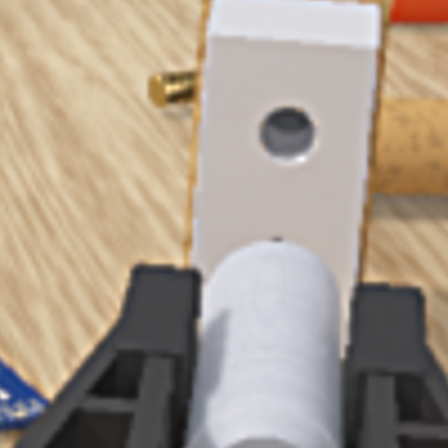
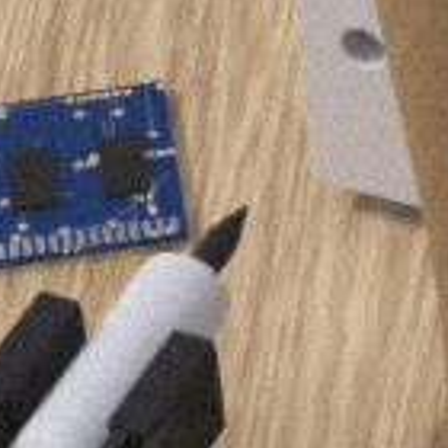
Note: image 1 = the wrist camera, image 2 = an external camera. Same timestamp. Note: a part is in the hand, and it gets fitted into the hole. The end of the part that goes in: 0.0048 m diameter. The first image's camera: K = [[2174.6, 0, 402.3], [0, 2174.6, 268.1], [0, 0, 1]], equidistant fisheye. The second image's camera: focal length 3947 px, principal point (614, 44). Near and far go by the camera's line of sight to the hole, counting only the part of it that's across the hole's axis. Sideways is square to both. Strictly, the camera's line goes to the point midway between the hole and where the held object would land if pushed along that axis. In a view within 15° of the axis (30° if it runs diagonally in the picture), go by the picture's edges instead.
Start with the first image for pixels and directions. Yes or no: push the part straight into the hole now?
Yes. It's lined up and straight, so guide it straight in.
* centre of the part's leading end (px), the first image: (277, 240)
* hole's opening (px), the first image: (288, 134)
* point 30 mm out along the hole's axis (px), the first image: (281, 221)
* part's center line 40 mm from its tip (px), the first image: (267, 399)
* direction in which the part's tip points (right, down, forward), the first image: [-0.03, -0.36, 0.93]
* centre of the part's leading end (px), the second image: (246, 206)
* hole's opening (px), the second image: (362, 48)
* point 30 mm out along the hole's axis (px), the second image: (269, 178)
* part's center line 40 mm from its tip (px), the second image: (109, 398)
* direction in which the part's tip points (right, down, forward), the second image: [0.39, -0.60, 0.70]
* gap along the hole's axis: 36.4 mm
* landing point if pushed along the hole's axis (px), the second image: (361, 47)
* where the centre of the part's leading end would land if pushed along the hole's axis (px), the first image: (285, 133)
